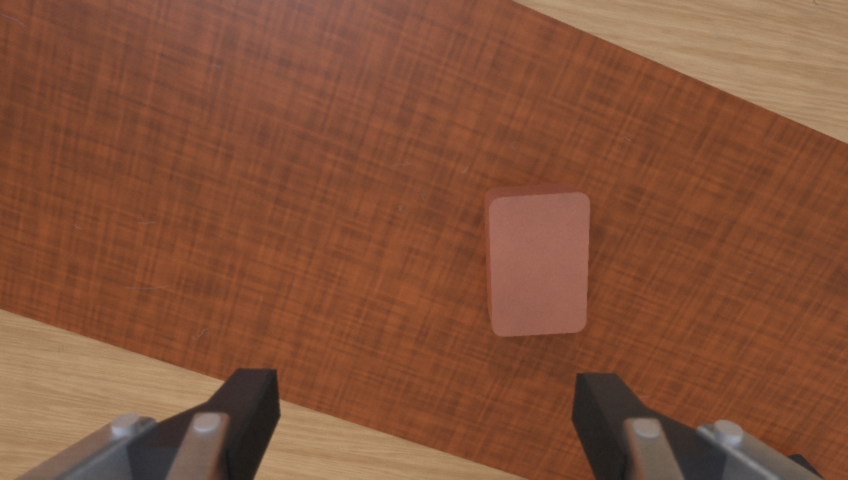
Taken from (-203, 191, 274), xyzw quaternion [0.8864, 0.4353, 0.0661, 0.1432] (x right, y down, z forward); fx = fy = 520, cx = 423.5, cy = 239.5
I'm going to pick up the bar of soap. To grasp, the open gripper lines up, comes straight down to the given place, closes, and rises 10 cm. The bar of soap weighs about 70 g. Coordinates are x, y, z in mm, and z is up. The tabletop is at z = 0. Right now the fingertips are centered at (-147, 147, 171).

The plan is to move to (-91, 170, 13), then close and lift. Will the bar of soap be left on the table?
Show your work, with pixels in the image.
Open fingertips: (462, 268) and (588, 269)
Their height above the table: 13 mm
Way in: clear.
The fingers overlap it by 9 mm from their tips.
Width at the pads: 50 mm
Once gripped, the pads press on it head-on.
Weight: about 70 g
Center of mass: (534, 260), 4 mm horizontally from the middle of where it's gripped
The pads can hold that.
Answer: No

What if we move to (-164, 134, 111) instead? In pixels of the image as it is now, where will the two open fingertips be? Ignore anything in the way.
(264, 273) and (466, 275)
